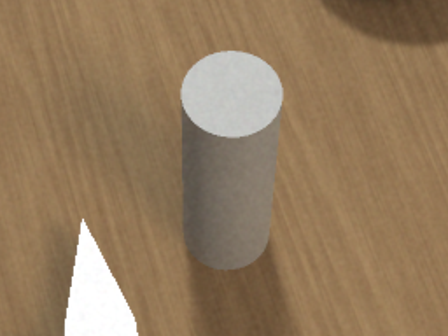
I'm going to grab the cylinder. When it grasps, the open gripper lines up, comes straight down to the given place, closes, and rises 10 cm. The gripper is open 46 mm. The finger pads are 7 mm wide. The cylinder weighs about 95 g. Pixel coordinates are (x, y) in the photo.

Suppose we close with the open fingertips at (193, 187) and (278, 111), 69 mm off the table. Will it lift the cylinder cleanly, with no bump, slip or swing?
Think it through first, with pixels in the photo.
Way in: clear.
The fingers overlap it by 37 mm from their tips.
Width at the pads: 35 mm
Once gripped, the pads press on it head-on.
Weight: about 95 g
Center of mass: (228, 168), 3 mm horizontally from the middle of where it's gripped
The pads can hold that.
Answer: Yes
